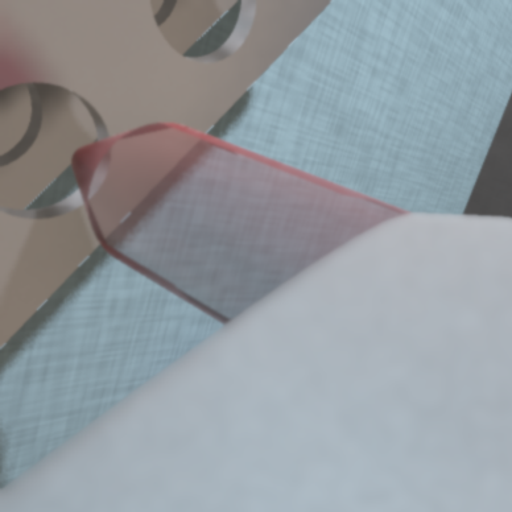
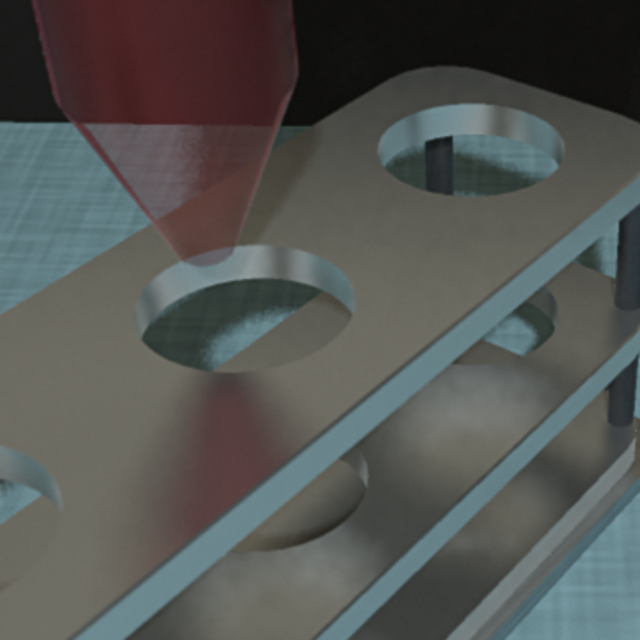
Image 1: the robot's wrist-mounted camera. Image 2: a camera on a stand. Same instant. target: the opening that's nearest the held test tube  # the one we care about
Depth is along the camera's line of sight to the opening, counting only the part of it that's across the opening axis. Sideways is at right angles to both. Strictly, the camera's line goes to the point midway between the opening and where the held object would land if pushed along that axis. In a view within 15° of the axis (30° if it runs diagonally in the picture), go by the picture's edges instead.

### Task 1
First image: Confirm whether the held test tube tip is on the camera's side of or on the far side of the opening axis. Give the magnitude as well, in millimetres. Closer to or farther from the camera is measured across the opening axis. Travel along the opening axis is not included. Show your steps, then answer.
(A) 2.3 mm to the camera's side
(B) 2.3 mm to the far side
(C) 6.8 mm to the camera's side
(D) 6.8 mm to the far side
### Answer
The first image: tip at (88, 161), opening at (43, 154)
The second image: tip at (206, 250), opening at (245, 305)
Let g be the gap along the axis, d the offset away from the first image's camera, and s the offset downward in the first image
s ≈ -3.6 mm
In the first image it looks 7.1 mm out along the axis: 0.5 g + 0.87 d + 0.02 s = 7.1
In the second image it looks 7.6 mm out along the axis: 0.82 g + 0.34 d + 0.46 s = 7.6
Solving: g = 10.3 mm, d = 2.3 mm
So: B
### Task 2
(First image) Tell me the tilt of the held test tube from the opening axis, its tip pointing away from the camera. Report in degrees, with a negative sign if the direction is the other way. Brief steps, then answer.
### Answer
Tip at (88, 161)
50 mm back along its center line: (253, 242)
If it were straight, that would be at (248, 259)
The difference has a component of 4.6 px towards the camera
At about 4.08 px/mm, that's 4.6 / 4.08 = 1.1 mm
Its rear end leans asin(1.1 / 50) = 1° that way, so its tip points away from the camera
So: 1
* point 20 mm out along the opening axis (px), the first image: (94, 187)
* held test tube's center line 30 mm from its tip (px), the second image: (170, 38)
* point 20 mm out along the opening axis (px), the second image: (228, 174)
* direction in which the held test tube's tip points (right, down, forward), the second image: [-0.01, 0.74, 0.67]
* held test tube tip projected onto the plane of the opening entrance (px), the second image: (215, 315)
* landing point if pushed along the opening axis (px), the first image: (63, 146)
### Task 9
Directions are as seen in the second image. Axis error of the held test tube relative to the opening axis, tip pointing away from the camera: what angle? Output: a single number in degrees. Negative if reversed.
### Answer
3
